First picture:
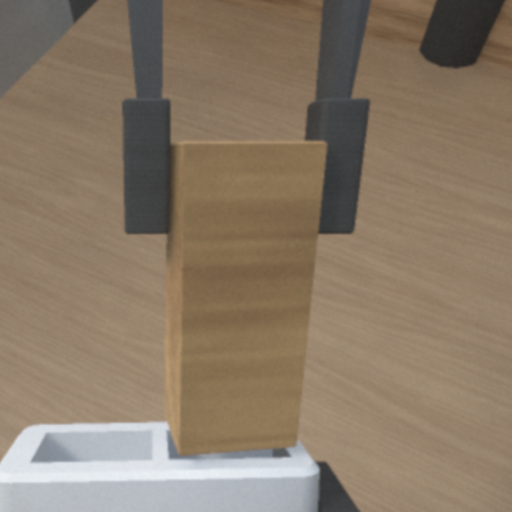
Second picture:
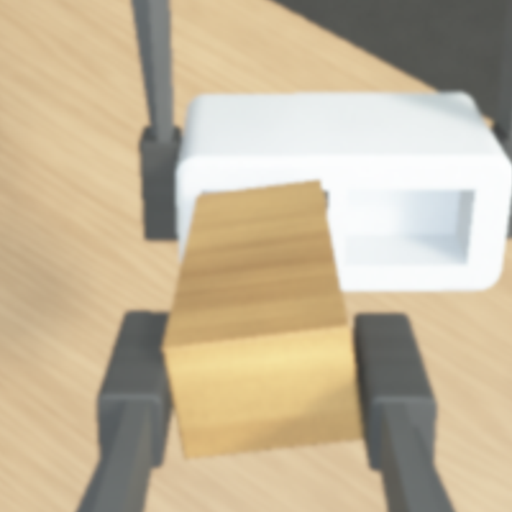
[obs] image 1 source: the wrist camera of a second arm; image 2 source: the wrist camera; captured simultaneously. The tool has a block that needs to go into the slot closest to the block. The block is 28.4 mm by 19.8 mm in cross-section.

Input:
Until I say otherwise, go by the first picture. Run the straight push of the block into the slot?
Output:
Not yet. Swing the block's tail end 2° left and 9° away from the camera, pivoting on its tip. Turn it 8° clockwise, as seen from its tail end. Shift the block 0.7 mm left and 3.2 mm away from the camera. Then push it straight in.

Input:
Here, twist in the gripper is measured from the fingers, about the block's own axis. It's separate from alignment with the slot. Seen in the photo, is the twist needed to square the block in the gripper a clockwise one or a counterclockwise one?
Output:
It's a clockwise twist.
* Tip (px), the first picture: [227, 432]
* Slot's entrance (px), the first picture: [224, 442]
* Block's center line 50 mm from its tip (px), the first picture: [237, 232]
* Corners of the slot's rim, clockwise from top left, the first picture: [166, 430], [272, 427], [292, 457], [168, 460]
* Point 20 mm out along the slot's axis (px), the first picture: [224, 367]
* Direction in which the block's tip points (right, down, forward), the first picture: [0.00, 0.94, 0.33]
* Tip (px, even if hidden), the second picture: [264, 225]
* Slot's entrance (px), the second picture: [265, 228]
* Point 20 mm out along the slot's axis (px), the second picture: [267, 277]
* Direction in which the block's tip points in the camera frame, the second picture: [0.03, -0.28, 0.96]
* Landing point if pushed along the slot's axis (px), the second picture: [264, 216]
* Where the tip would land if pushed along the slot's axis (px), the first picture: [227, 447]
